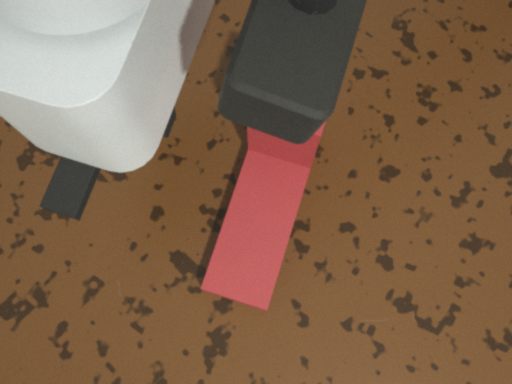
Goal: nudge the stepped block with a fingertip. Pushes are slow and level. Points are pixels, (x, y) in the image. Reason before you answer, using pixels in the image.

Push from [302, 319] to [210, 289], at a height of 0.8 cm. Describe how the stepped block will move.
Center of mass: [279, 155]
Looking along the push, its line passes 6.7 cm left of the center of mass.
Pushing on the left turns it clockwise.
Answer: It slides, and turns clockwise by about 25° (seen from above).
